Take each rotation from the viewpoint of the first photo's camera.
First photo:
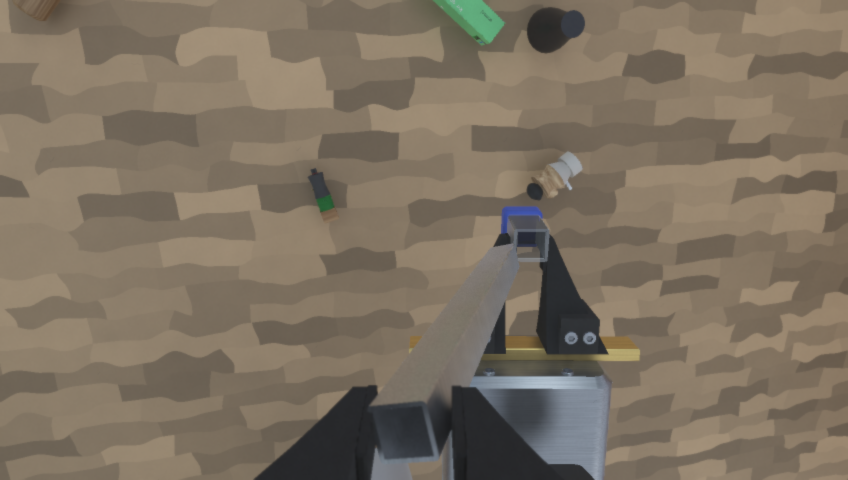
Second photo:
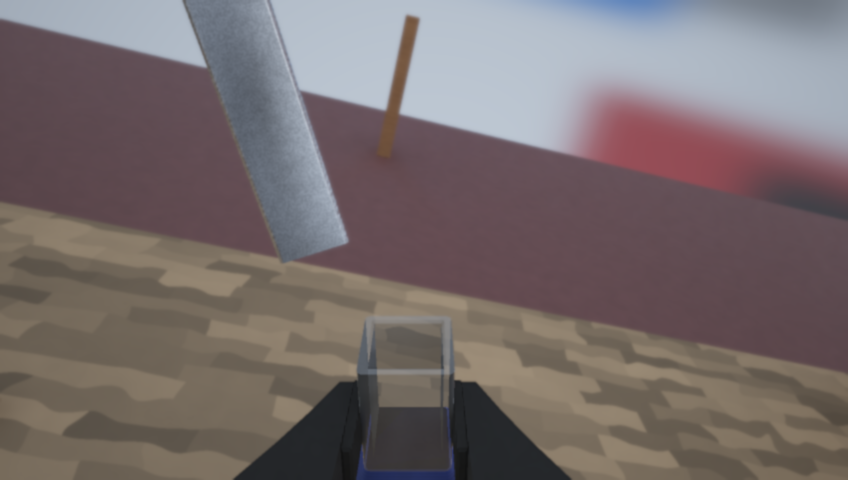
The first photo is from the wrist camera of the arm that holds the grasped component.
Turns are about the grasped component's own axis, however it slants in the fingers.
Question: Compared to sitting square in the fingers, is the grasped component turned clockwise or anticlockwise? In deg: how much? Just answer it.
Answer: Anticlockwise, 14 degrees
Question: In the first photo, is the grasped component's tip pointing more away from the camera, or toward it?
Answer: Away
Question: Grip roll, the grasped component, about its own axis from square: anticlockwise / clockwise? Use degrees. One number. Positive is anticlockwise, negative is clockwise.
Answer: 14
